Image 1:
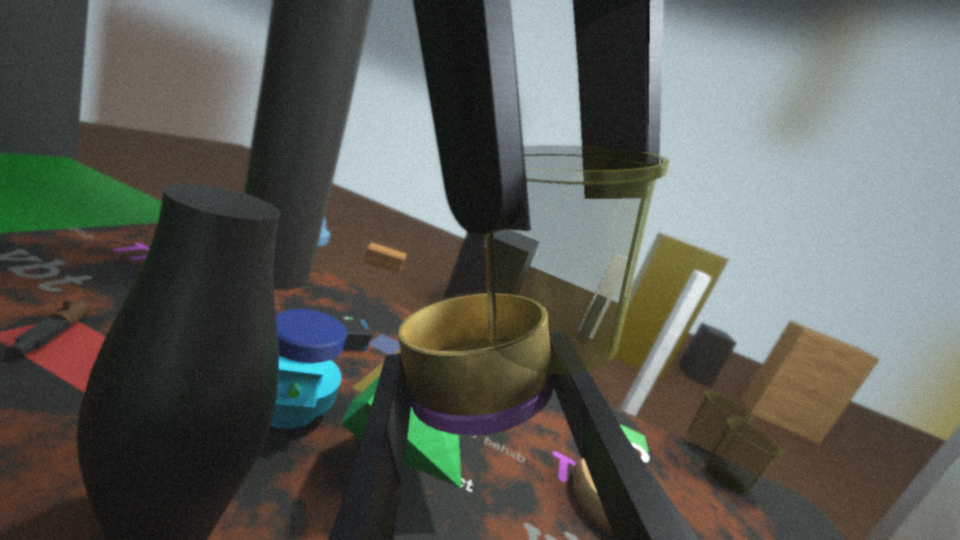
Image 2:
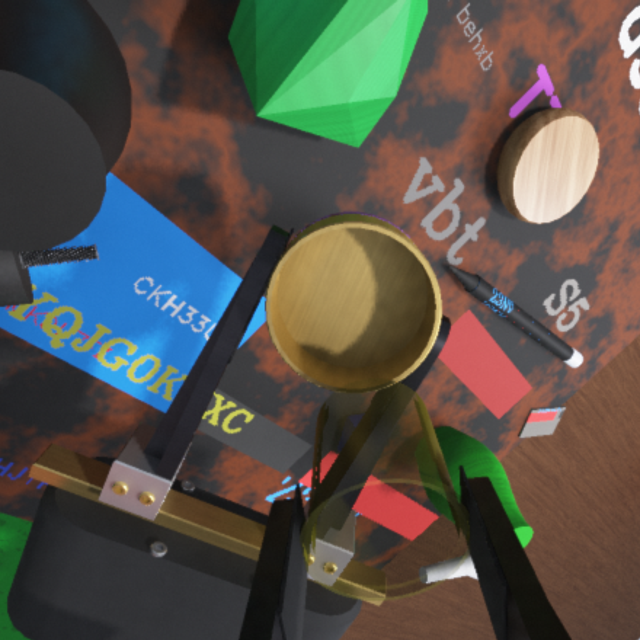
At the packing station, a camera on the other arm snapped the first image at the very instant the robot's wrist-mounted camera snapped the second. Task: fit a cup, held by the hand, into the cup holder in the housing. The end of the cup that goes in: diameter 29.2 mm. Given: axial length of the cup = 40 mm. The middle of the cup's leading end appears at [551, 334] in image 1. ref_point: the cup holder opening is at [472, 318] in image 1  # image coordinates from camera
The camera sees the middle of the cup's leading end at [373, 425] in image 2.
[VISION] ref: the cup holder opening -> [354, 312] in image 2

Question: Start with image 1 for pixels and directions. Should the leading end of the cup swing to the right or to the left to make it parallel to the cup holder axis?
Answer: right
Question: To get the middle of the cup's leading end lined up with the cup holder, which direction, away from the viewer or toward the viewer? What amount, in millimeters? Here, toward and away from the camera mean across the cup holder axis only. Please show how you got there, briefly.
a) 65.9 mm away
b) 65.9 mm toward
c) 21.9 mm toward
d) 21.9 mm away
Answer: Image 1: leading end at [551, 334], cup holder at [472, 318]
Image 2: leading end at [373, 425], cup holder at [354, 312]
Let g be the gap along the axis, d the offset away from image 1's camera, and s the offset to the right in image 1
s ≈ 19.8 mm
In image 1 it looks -6.1 mm out along the axis: 0.93 g + 0.37 d - 0.03 s = -6.1
In image 2 it looks 29.1 mm out along the axis: 0.26 g - 0.78 d + 0.57 s = 29.1
Solving: g = 2.8 mm, d = -21.9 mm
Answer: d
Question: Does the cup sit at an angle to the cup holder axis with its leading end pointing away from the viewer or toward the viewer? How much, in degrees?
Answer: away, 8 degrees
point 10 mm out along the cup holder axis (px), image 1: [467, 285]
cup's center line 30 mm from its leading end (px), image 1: [563, 206]
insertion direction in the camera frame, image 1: [0.12, 0.96, 0.26]
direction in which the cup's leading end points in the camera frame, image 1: [0.00, 0.92, 0.40]
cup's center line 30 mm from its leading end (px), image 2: [383, 509]
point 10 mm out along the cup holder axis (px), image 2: [355, 324]
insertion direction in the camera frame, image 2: [-0.08, -0.39, 0.92]
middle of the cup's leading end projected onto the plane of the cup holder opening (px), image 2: [372, 420]
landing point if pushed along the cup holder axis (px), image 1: [552, 345]
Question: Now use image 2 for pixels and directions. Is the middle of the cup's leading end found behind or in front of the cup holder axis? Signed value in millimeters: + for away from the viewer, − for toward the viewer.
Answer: 29.4
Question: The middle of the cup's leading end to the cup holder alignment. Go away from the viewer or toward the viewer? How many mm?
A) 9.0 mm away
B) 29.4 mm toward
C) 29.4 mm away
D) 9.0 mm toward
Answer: B
